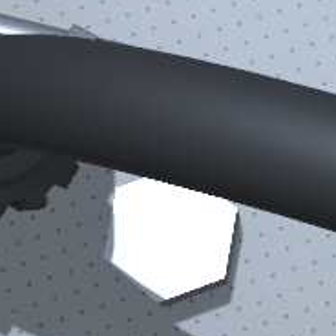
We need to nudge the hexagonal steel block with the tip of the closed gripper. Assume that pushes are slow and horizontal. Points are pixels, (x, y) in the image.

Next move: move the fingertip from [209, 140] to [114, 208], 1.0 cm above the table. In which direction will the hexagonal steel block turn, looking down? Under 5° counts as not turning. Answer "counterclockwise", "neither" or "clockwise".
counterclockwise

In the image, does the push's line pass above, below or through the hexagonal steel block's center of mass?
Above it

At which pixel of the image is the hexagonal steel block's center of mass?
[173, 236]

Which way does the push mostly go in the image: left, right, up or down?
left
